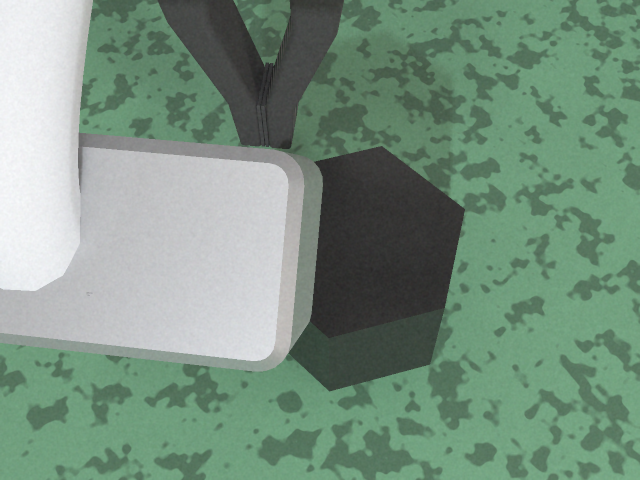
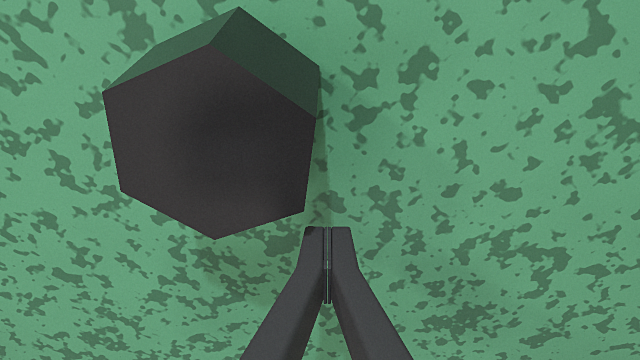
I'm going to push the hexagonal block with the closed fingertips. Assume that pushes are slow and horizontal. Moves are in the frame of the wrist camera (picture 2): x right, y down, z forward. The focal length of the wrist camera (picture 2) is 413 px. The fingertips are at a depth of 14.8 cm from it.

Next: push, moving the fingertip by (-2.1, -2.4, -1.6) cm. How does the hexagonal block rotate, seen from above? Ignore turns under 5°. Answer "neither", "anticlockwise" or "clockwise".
neither

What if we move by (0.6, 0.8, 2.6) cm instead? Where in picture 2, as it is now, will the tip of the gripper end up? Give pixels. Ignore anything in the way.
(340, 254)
